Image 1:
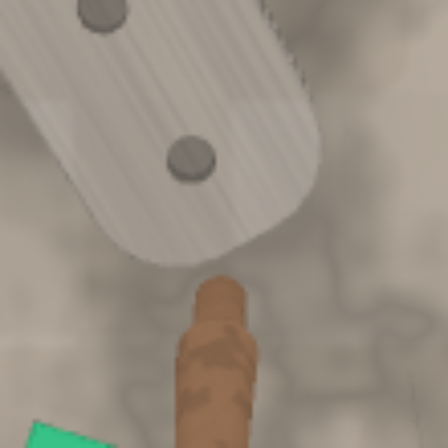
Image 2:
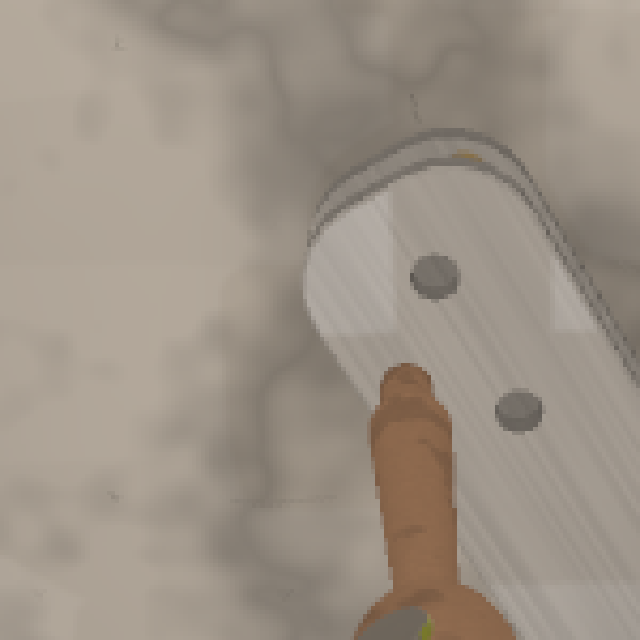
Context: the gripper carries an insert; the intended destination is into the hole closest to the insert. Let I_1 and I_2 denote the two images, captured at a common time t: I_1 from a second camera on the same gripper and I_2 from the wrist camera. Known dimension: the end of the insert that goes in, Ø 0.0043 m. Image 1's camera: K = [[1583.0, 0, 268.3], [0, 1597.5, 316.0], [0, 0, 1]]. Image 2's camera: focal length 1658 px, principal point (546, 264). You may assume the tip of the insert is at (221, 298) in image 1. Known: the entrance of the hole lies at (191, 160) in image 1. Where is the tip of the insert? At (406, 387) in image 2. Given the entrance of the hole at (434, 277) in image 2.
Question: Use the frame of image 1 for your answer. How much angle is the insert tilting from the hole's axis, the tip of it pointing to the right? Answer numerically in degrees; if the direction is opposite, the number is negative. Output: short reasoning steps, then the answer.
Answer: Tip at (221, 298)
20 mm back along its center line: (212, 424)
If it were straight, that would be at (228, 399)
The difference has a component of 17.4 px to the left
At about 14.0 px/mm, that's 17.4 / 14.0 = 1.2 mm
Its tail end leans asin(1.2 / 20) = 3° that way, so its tip points to the right
So: 3

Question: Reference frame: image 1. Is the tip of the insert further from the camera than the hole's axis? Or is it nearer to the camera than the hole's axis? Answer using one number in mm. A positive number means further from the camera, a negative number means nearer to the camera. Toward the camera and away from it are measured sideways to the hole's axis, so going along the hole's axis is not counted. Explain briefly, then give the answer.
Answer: Image 1: tip at (221, 298), hole at (191, 160)
Image 2: tip at (406, 387), hole at (434, 277)
Let g be the gap along the axis, d the offset away from image 1's camera, and s the offset to the right in image 1
s ≈ 1.9 mm
In image 1 it looks 11.4 mm out along the axis: 0.27 g + 0.96 d - 0.02 s = 11.4
In image 2 it looks 9.0 mm out along the axis: 0.37 g - 0.92 d + 0.08 s = 9.0
Solving: g = 31.5 mm, d = 3.1 mm
So: 3.1

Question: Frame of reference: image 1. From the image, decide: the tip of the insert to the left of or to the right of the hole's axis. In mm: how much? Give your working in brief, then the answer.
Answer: Tip at (221, 298), hole at (191, 160)
Gap along the axis ≈ 31.1 mm
Pushed straight in, it lands at (212, 188)
Its miss has a component of 19.3 px to the right
Scale that way ≈ 9.92 px/mm
Offset = 19.3 / 9.92 = 1.9 mm
So: right, 1.9 mm

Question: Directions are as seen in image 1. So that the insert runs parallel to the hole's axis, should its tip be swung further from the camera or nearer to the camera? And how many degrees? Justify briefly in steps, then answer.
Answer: Tip at (221, 298)
20 mm back along its center line: (212, 424)
If it were straight, that would be at (228, 399)
The difference has a component of 24.8 px further from the camera
At about 12.82 px/mm, that's 24.8 / 12.82 = 1.9 mm
Its tail end leans asin(1.9 / 20) = 5° that way, so its tip points nearer to the camera
So: further, 5°
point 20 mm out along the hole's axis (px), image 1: (193, 223)
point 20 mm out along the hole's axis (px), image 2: (433, 362)
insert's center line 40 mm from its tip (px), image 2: (428, 620)
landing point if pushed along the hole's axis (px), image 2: (413, 250)

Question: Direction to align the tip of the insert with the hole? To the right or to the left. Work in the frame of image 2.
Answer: right

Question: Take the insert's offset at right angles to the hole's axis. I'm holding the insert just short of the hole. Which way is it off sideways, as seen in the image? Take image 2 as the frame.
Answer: Left.

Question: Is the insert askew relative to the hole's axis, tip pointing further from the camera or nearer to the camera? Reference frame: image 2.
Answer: further

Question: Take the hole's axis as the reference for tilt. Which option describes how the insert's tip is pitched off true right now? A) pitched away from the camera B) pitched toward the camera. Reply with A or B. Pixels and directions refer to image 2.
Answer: A
